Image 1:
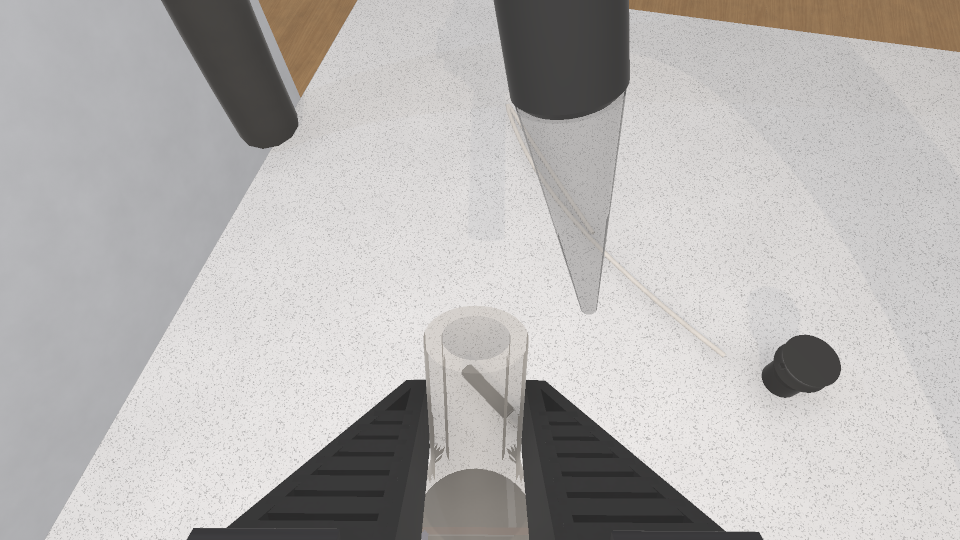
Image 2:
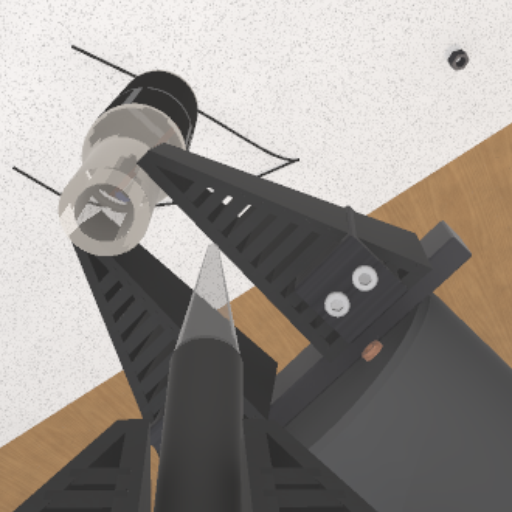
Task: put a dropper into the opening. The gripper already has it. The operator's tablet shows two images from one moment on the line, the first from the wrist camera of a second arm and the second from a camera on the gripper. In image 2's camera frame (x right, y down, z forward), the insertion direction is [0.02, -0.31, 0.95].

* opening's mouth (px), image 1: [475, 336]
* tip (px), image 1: [588, 308]
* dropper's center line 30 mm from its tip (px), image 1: [570, 104]
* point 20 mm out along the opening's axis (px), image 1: [476, 242]
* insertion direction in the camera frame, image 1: [0.00, 0.85, 0.53]
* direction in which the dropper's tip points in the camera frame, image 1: [0.21, 0.72, 0.66]
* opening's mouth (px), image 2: [104, 212]
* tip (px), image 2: [213, 247]
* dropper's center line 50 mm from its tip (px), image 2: [201, 456]
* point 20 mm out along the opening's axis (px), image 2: [87, 243]
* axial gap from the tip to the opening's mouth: 19.6 mm
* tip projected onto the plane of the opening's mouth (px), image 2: [215, 217]
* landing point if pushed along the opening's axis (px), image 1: [574, 410]

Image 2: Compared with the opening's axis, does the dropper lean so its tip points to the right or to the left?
left

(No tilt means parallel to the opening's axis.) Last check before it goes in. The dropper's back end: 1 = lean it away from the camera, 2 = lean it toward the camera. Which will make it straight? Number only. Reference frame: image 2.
2

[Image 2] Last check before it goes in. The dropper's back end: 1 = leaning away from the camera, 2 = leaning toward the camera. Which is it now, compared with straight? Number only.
1

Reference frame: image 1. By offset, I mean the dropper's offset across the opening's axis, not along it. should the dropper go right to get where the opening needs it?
no
